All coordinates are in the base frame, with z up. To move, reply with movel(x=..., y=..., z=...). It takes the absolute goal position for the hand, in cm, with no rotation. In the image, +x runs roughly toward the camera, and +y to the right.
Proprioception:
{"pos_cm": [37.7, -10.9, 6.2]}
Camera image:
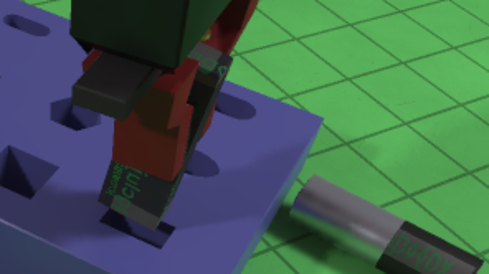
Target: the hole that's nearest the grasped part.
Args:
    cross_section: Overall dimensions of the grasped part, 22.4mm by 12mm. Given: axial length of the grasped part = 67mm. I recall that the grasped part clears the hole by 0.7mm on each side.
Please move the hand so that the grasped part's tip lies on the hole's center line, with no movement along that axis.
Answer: movel(x=38.3, y=-10.7, z=6.2)
